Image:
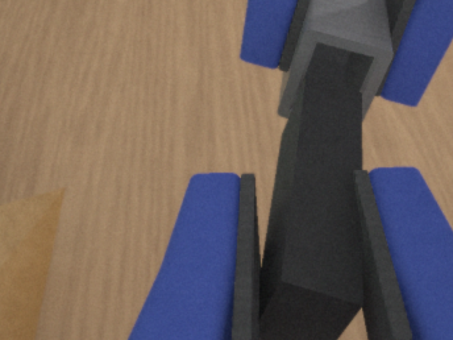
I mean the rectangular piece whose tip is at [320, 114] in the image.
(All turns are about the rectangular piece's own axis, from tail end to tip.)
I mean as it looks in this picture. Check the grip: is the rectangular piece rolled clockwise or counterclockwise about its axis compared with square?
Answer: clockwise
